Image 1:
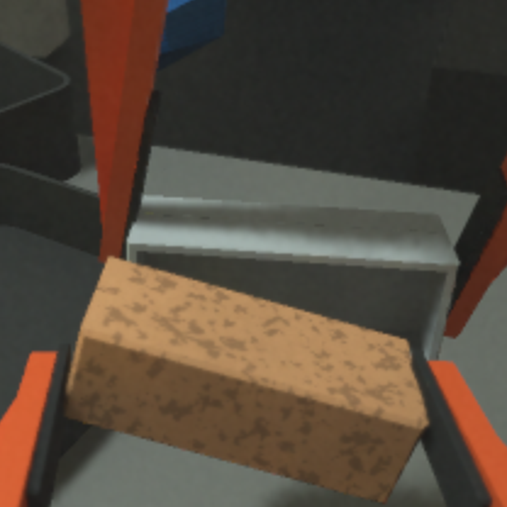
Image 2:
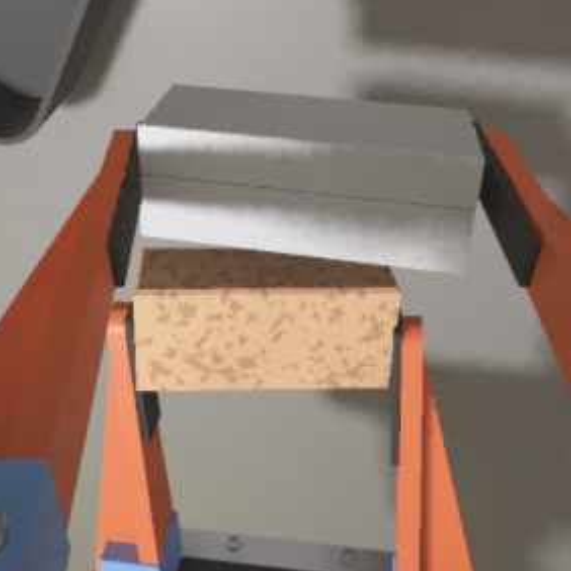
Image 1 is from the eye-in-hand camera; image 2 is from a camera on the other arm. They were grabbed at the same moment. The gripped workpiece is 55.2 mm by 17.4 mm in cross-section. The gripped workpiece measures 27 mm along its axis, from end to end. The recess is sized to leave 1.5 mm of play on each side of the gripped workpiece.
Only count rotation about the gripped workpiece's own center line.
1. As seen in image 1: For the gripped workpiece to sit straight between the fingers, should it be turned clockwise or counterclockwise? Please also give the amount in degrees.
counterclockwise, 13°
